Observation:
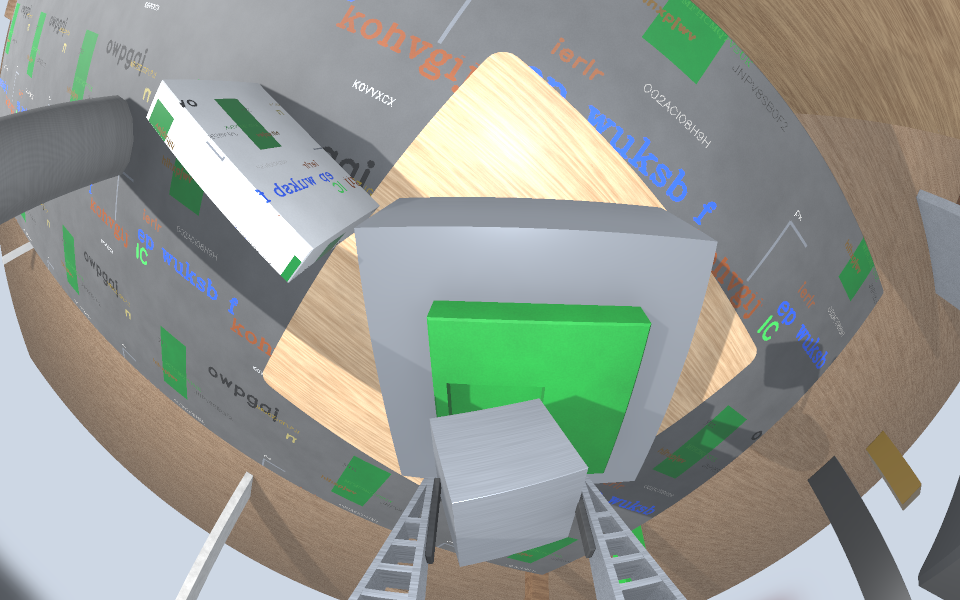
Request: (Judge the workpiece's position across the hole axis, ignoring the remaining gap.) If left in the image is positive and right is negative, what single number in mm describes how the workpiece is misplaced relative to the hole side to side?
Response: +3 mm

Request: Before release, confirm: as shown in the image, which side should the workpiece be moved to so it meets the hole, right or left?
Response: Right

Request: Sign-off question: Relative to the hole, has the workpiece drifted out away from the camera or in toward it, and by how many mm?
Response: In toward the camera, 9 mm

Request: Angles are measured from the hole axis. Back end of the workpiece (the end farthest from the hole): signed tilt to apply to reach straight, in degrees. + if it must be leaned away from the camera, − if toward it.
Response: 6°

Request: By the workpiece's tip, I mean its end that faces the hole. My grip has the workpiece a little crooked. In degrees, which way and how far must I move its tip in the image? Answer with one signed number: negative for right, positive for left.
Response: -20°

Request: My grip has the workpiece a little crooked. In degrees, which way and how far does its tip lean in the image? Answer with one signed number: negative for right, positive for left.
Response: 20°
